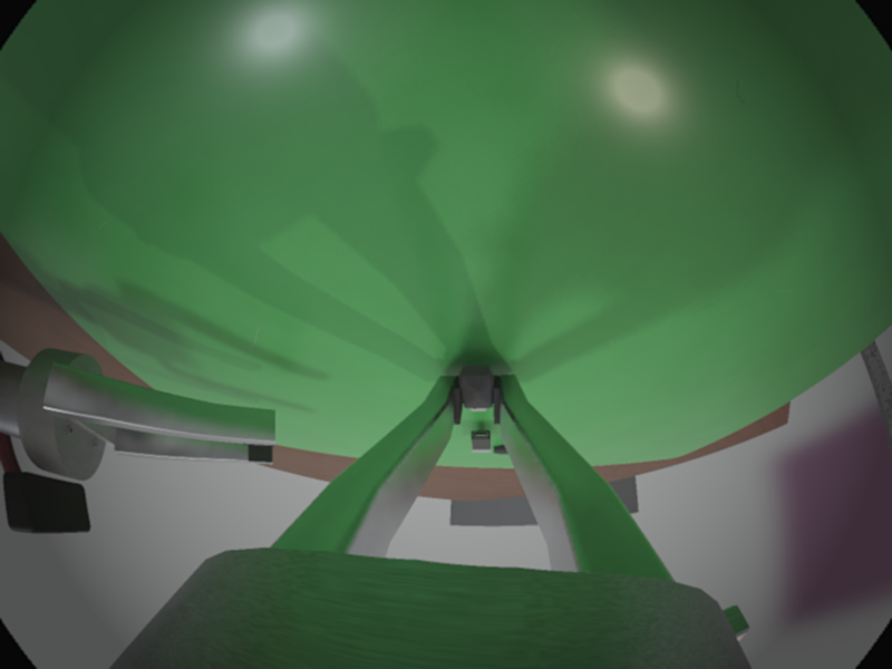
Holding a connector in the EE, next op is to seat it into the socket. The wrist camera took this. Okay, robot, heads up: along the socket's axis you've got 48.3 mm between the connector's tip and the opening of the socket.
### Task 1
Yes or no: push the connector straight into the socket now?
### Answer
Yes. It's lined up and straight, so push it straight in.
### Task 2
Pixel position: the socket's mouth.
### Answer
(480, 434)
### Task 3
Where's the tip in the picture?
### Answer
(478, 408)
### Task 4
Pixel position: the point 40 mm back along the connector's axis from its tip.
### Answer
(475, 371)
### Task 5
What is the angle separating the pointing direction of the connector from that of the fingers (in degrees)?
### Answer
44 deg
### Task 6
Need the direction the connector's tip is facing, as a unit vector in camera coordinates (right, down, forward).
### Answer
[0.12, 0.54, 0.83]
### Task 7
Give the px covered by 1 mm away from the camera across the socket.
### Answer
1.5
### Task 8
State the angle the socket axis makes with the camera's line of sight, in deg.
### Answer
16 deg
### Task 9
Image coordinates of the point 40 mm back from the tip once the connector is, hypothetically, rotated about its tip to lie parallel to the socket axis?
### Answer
(475, 371)
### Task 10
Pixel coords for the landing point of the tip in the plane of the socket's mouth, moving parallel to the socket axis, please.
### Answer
(480, 434)
